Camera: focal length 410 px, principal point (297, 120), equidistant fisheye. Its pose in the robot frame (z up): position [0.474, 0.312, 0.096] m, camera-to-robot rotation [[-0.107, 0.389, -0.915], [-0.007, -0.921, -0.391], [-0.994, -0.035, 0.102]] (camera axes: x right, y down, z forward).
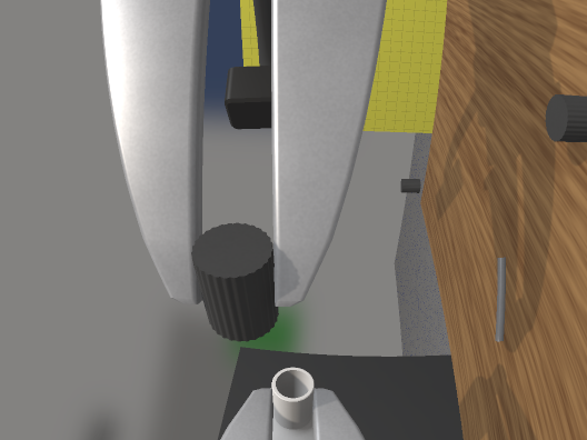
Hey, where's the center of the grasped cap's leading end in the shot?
(243, 313)
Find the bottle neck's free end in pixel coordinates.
(293, 383)
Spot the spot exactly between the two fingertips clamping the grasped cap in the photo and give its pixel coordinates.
(238, 302)
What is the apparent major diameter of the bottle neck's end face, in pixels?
43 px
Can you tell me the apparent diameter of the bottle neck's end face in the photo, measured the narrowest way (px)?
34 px
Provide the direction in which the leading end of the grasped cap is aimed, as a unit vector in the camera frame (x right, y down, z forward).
[0.02, 0.90, 0.43]
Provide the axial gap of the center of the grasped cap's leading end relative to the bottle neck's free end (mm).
26.5 mm
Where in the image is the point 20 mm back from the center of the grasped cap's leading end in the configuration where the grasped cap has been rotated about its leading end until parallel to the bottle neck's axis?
(236, 248)
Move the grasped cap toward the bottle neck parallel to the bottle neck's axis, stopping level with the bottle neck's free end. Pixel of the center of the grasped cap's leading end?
(251, 373)
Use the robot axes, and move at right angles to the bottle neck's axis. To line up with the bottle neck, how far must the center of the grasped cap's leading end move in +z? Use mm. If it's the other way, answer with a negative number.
-11.6
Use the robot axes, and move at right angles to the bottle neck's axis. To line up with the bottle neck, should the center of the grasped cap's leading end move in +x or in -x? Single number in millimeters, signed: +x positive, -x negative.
+1.9
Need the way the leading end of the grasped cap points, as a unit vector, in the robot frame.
[-0.04, -1.00, -0.01]
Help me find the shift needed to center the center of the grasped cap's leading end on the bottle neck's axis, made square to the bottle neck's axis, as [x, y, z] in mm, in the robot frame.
[1.9, -0.2, -11.6]
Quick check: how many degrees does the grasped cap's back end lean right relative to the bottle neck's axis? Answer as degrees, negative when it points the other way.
-2
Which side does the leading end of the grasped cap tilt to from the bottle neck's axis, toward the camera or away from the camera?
Away
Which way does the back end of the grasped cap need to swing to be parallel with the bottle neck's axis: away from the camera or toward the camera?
Away
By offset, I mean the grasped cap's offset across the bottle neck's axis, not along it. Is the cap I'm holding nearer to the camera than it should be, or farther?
It's farther than it should be.
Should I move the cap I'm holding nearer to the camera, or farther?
I should move it nearer.
